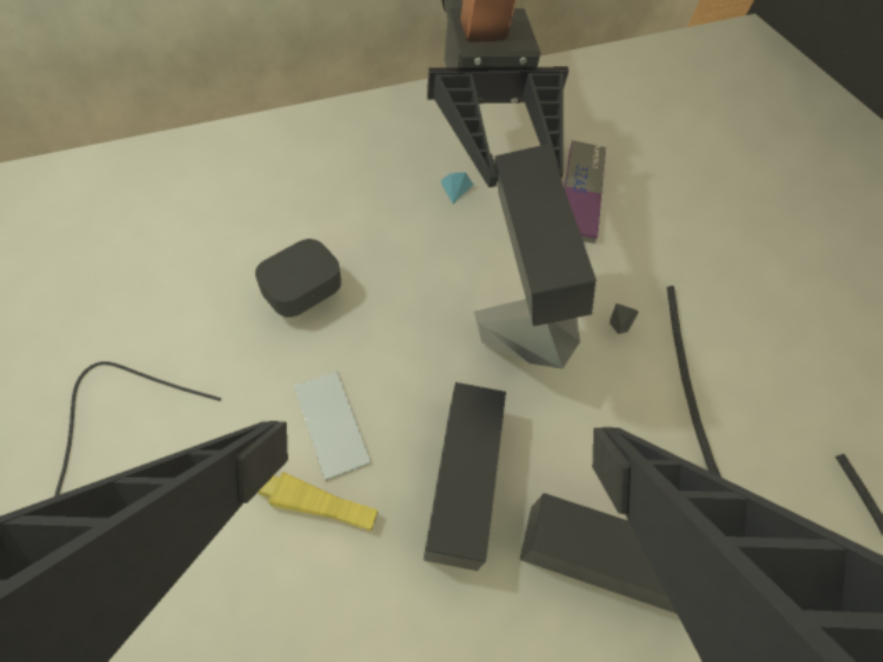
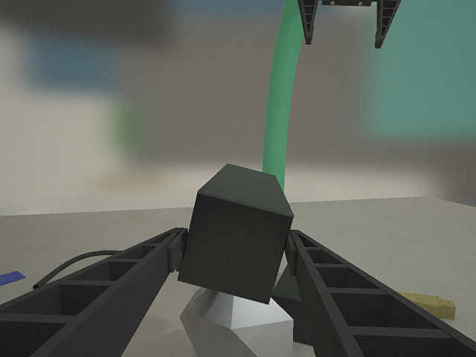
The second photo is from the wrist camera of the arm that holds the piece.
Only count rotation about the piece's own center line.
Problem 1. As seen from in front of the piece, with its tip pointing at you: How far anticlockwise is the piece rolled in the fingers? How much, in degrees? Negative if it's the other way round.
+13.9
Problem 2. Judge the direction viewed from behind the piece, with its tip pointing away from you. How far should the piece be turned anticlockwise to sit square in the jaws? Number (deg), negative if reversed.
+13.9
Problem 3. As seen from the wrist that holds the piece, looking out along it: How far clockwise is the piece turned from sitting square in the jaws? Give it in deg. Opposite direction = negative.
+13.9
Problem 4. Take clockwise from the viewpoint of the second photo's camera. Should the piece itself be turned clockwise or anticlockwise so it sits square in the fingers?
anticlockwise
